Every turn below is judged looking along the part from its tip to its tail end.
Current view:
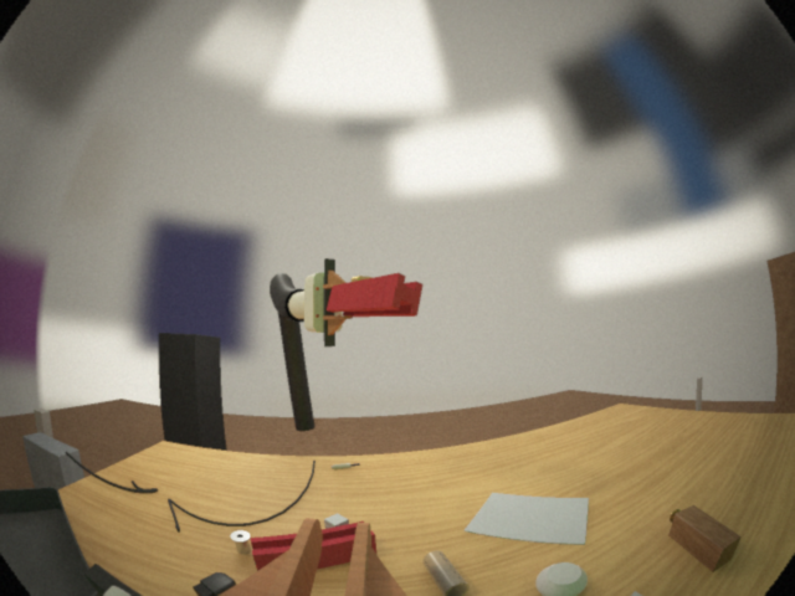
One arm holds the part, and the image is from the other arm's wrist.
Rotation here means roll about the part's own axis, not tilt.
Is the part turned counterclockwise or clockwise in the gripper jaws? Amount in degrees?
15 deg clockwise
